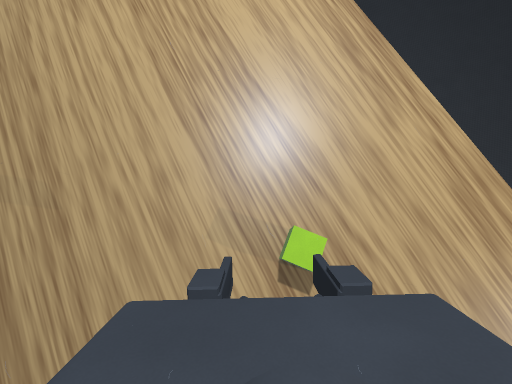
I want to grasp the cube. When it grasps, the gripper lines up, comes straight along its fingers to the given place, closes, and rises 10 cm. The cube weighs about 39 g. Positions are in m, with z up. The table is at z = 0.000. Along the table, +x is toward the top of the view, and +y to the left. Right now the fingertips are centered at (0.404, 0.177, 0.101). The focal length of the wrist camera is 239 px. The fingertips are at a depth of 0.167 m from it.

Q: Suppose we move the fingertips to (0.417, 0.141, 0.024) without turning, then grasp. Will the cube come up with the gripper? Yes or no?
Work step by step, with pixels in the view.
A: Open fingertips: (275, 252) and (330, 251)
Their height above the table: 0.024 m
Way in: clear.
The fingers overlap it by 0.015 m from their tips.
Width at the pads: 0.044 m
Once gripped, the pads press on it about 5° from head-on.
Weight: about 39 g
Center of mass: (301, 249)
The pads can hold that.
Answer: Yes
